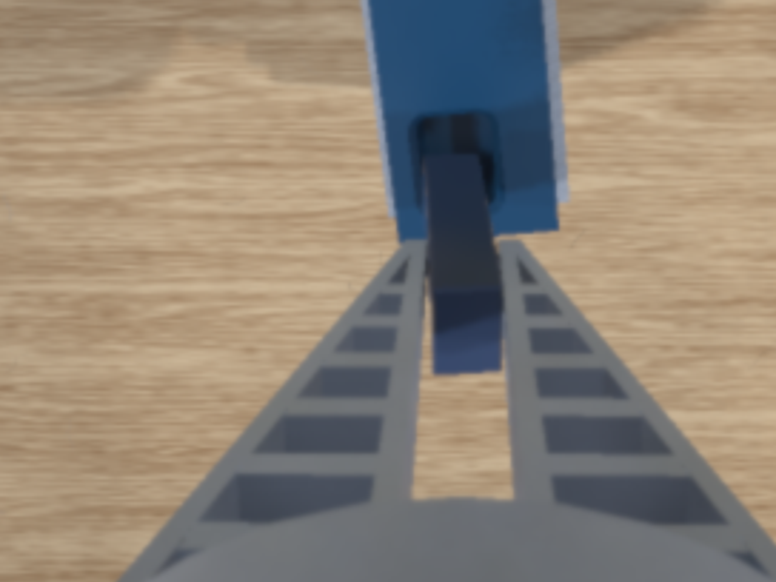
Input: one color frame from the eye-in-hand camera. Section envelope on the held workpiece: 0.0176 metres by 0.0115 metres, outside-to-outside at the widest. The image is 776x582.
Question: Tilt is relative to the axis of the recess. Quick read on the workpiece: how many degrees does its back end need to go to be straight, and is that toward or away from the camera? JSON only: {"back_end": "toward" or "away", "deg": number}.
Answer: {"back_end": "toward", "deg": 5.9}
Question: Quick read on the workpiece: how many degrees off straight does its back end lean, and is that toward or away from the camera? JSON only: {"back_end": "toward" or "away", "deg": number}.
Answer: {"back_end": "away", "deg": 5.9}
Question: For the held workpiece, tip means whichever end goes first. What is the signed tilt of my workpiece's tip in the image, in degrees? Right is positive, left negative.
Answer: -4.9°
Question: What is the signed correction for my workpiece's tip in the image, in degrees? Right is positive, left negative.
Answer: 4.9°
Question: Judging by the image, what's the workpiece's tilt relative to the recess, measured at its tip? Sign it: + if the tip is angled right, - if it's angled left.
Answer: -4.9°
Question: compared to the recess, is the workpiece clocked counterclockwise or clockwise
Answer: clockwise
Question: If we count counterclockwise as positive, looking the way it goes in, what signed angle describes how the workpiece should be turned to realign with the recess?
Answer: 5.5°
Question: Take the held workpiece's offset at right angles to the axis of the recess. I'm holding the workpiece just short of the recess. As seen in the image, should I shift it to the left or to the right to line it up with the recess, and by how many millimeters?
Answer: To the right, 1 mm
